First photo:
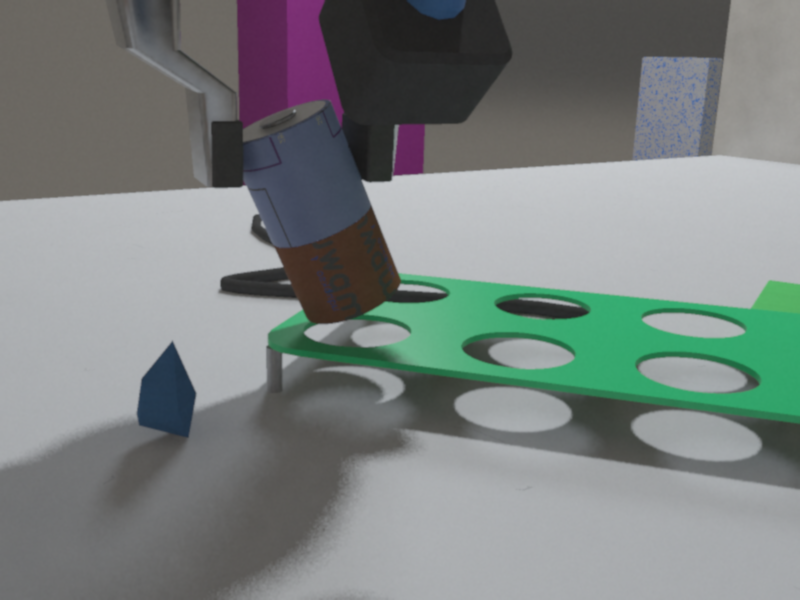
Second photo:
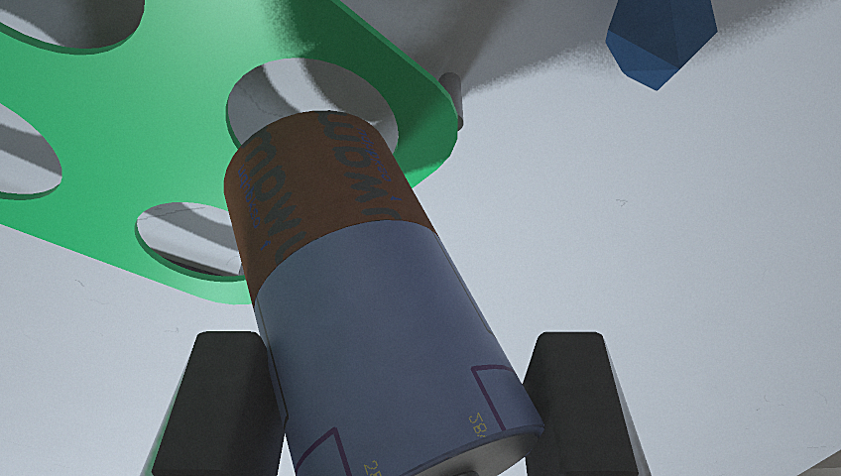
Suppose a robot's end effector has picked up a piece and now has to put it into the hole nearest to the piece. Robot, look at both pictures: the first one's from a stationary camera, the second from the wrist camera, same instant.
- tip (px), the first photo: x=353, y=297
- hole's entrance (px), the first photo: x=357, y=329
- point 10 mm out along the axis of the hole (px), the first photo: x=358, y=299
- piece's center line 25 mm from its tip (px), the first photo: x=324, y=229
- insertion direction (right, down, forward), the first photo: [-0.03, 0.96, 0.27]
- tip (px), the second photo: x=311, y=179
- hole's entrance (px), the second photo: x=313, y=134
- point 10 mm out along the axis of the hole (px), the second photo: x=306, y=168
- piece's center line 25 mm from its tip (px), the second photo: x=350, y=277
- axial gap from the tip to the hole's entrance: 10.0 mm
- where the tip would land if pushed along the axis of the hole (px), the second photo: x=317, y=145
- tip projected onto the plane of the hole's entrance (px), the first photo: x=353, y=327

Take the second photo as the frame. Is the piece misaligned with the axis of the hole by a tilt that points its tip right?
no

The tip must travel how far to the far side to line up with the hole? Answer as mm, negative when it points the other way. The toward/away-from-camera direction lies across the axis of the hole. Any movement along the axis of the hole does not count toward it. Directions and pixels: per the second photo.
-2.8

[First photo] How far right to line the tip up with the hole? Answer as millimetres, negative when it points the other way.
1.5
